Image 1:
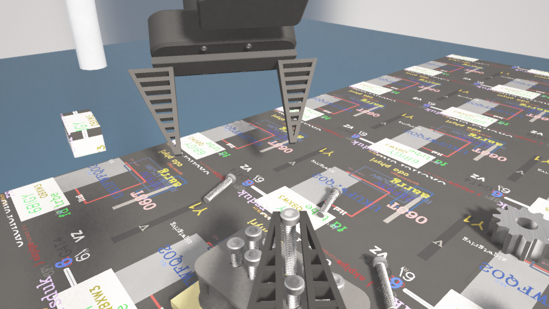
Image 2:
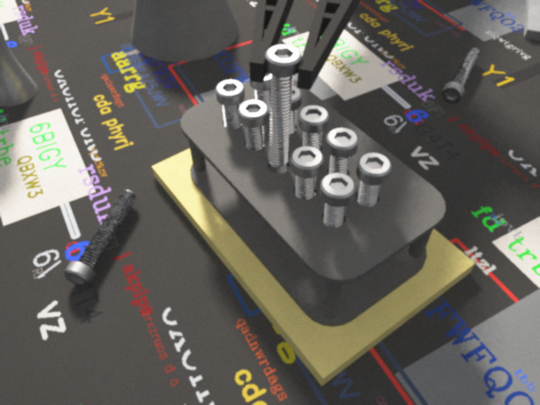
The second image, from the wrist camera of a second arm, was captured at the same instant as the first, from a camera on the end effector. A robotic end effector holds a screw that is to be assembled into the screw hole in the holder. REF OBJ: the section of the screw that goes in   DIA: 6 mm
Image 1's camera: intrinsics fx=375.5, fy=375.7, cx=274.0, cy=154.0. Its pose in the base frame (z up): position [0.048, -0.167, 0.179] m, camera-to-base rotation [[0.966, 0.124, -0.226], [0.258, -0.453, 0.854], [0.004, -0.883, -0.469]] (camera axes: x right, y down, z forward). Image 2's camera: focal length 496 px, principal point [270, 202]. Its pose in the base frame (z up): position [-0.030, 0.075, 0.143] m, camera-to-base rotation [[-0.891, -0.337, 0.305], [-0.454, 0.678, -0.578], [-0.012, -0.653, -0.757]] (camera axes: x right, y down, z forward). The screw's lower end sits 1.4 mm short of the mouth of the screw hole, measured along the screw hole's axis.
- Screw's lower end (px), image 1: [290, 272]
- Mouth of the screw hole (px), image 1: [290, 273]
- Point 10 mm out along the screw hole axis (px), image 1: [290, 259]
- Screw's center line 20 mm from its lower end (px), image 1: [290, 243]
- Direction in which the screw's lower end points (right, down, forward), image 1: [0.03, 0.88, 0.48]
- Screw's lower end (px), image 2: [277, 161]
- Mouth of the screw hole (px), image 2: [278, 165]
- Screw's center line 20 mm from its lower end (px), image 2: [280, 110]
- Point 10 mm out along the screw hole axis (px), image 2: [278, 142]
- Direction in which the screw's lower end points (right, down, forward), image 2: [-0.03, 0.66, 0.75]
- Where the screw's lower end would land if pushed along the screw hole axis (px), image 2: [277, 164]
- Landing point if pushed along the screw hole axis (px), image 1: [290, 274]
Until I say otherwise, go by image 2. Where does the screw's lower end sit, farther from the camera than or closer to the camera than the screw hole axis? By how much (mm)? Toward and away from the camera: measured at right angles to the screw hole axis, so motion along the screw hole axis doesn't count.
0.5 mm farther
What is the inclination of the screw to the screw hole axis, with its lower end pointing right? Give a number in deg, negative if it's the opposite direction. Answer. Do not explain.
-2
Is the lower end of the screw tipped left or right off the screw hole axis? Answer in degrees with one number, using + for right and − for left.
-2
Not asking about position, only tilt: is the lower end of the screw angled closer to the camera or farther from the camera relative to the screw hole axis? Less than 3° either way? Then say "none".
none
